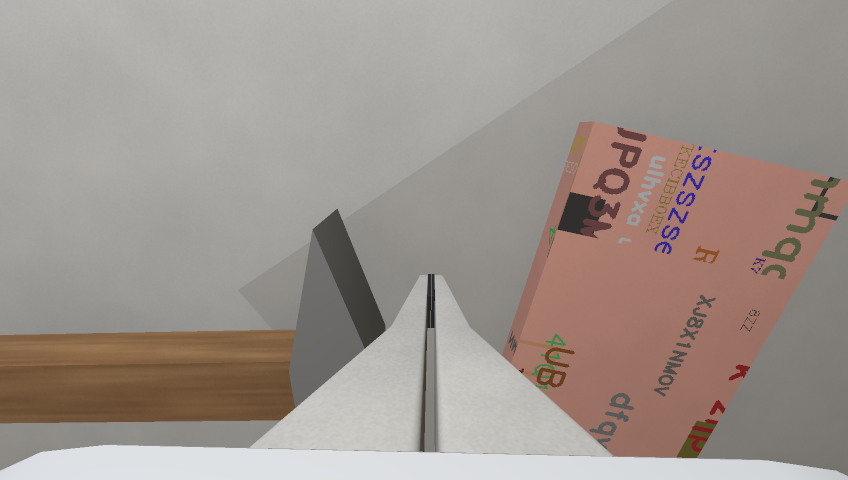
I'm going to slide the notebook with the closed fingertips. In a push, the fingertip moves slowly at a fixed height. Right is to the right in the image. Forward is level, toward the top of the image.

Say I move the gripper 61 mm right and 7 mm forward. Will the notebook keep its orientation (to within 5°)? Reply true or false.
false

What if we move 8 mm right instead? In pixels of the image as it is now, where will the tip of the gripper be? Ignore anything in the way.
[450, 288]

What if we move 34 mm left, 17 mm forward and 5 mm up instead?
[343, 254]
